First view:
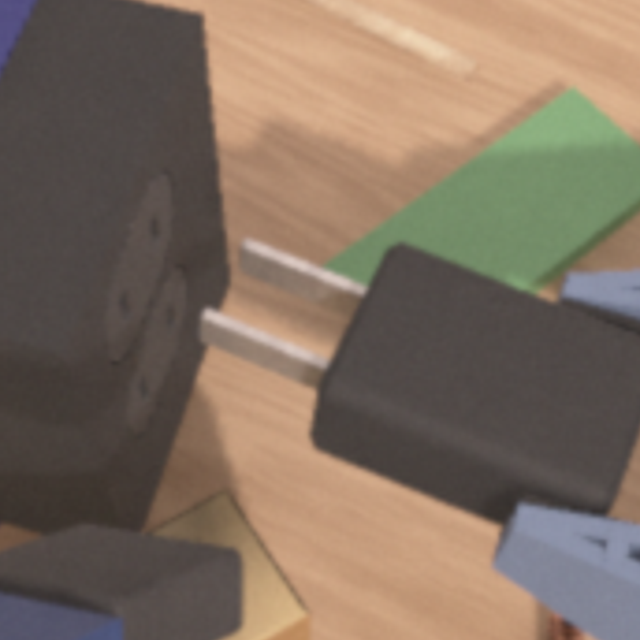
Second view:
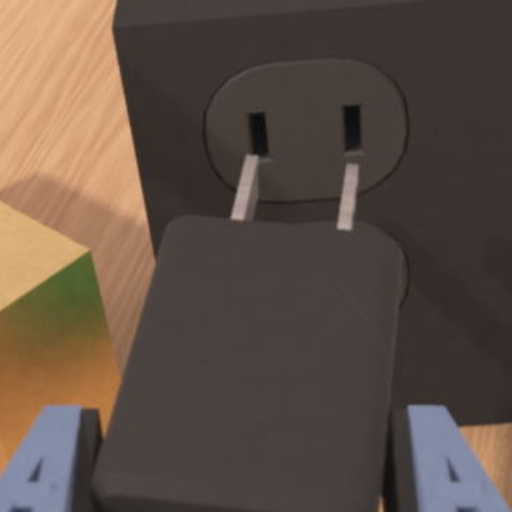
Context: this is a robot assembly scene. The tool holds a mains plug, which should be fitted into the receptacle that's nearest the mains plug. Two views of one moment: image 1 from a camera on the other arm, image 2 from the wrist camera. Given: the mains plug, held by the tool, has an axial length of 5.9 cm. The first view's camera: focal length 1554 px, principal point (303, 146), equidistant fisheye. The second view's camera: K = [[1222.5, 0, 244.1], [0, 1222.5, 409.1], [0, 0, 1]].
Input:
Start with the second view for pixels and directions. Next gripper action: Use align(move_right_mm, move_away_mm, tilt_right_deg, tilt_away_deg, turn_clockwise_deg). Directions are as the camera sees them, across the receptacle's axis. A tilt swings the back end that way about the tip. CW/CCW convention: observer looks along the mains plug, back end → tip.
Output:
align(0.8, 1.0, 8, -3, -6)
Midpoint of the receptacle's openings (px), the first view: (141, 267)
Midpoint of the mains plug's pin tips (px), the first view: (221, 288)
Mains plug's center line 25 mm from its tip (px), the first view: (391, 359)
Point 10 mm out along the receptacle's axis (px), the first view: (209, 284)
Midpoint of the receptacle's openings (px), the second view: (306, 134)
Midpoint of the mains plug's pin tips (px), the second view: (301, 178)
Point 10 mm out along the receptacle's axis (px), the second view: (307, 176)
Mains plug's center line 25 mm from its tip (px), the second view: (276, 313)
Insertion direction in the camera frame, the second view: [0.01, -0.70, 0.71]
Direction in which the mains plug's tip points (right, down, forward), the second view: [0.15, -0.74, 0.66]
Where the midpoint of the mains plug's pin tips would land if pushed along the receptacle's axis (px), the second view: (300, 128)
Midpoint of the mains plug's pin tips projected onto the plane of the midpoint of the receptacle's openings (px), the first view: (138, 268)
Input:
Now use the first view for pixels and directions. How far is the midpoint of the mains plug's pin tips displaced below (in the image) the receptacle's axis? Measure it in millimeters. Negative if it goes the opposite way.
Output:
0.2
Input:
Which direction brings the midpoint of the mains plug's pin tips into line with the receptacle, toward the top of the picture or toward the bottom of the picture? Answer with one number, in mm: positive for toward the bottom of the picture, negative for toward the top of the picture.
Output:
-0.2
